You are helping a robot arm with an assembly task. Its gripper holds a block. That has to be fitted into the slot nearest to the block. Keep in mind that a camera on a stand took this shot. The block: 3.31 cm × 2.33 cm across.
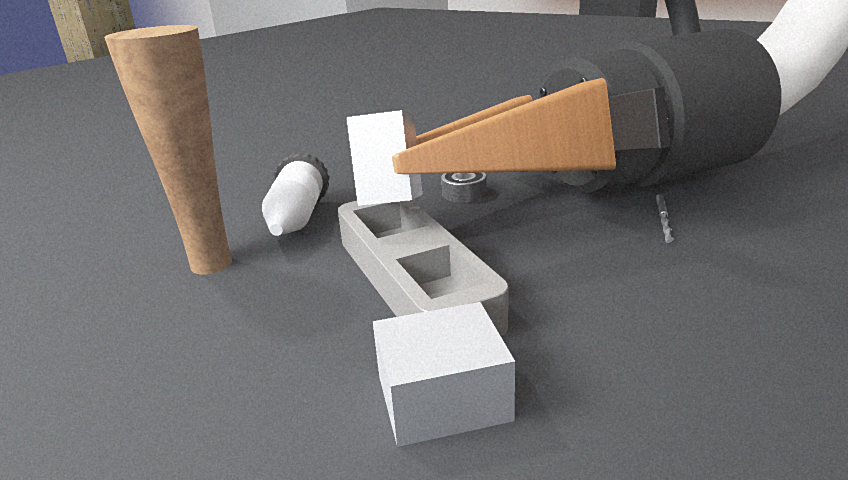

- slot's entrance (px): [388, 217]
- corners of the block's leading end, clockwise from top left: [358, 205], [374, 199], [422, 194], [411, 200]
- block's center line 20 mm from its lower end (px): [386, 154]
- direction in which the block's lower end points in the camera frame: [0.11, 0.98, 0.13]
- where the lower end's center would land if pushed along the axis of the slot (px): [394, 222]
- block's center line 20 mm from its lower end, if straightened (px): [388, 157]
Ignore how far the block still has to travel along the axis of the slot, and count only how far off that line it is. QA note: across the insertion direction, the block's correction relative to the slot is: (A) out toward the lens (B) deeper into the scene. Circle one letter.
B
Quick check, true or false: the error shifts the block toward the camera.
True
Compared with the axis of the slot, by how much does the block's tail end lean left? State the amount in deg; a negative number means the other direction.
1
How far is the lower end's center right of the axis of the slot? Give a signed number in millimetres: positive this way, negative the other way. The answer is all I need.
2
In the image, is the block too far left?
No
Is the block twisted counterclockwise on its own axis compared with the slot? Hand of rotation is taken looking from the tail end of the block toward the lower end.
no
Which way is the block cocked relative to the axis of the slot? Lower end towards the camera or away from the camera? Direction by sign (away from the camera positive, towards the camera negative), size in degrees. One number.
-20
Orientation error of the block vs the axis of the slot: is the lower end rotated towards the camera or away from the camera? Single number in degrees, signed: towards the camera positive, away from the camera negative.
20
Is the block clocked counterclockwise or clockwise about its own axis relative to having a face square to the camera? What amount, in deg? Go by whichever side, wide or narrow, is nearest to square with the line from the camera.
11° clockwise
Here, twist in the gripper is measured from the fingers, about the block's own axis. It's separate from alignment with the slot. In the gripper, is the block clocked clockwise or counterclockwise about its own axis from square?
clockwise
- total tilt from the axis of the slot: 20°
